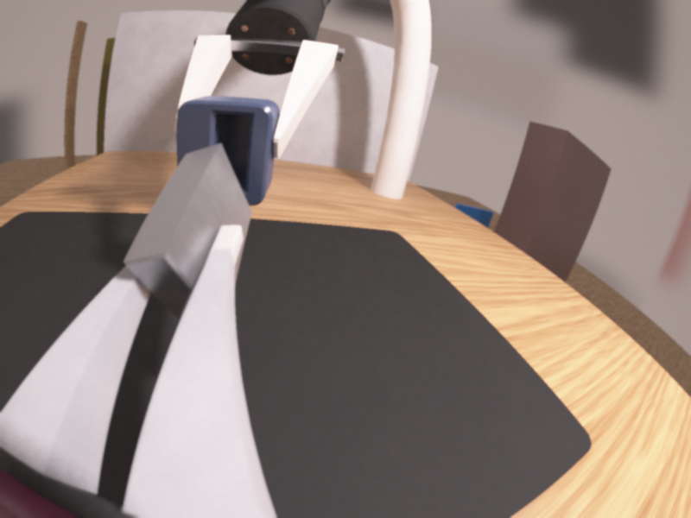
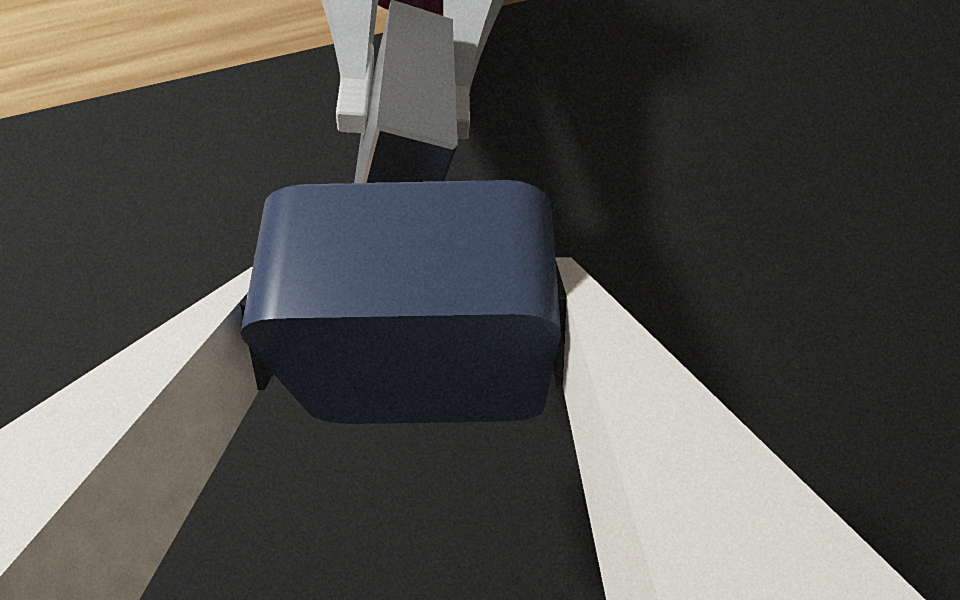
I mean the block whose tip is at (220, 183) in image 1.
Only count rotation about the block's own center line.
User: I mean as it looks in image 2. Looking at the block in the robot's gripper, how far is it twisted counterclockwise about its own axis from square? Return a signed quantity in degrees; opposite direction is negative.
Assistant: -13
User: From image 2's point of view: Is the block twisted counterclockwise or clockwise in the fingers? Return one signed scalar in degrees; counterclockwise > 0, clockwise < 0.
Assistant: -13
